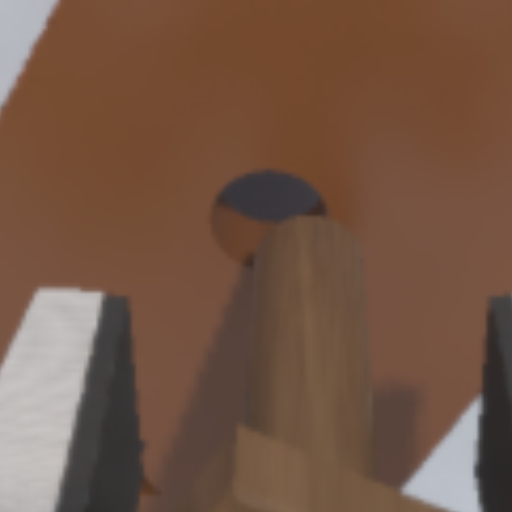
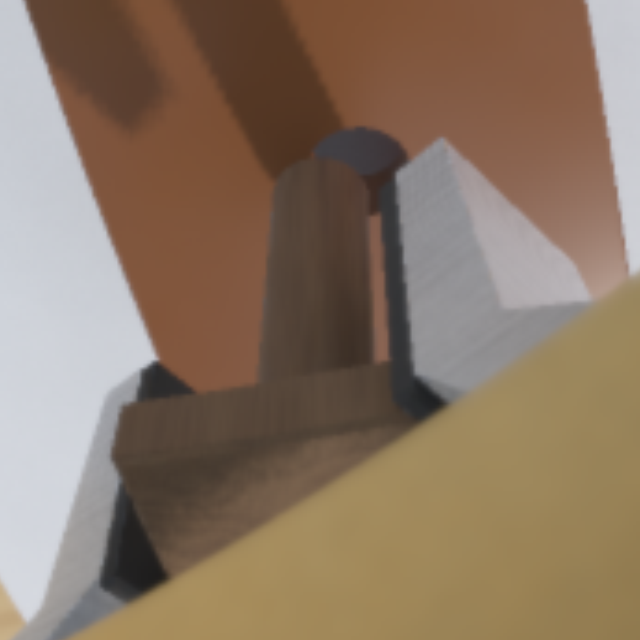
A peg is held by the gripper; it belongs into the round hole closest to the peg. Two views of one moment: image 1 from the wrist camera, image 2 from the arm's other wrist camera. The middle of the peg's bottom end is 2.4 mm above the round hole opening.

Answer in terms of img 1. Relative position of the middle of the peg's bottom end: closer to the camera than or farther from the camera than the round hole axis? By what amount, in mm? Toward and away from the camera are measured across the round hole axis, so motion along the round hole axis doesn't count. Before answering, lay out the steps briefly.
Img 1: tip at [308, 256], round hole at [269, 221]
Img 2: tip at [320, 194], round hole at [359, 173]
Let g be the gap along the axis, d the offset away from img 1's camera, and s the offset to the right in img 1
s ≈ 3.2 mm
In img 1 it looks 2.7 mm out along the axis: 0.52 g + 0.85 d - 0.02 s = 2.7
In img 2 it looks 1.8 mm out along the axis: 0.51 g - 0.67 d + 0.54 s = 1.8
Solving: g = 2.4 mm, d = 1.8 mm
Answer: Farther, 1.8 mm
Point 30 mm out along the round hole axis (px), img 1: [257, 466]
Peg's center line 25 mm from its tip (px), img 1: [308, 461]
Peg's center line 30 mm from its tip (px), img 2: [316, 417]
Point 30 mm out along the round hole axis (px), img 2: [367, 386]
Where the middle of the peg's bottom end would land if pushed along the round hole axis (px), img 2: [320, 181]
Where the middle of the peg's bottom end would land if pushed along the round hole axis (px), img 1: [308, 240]
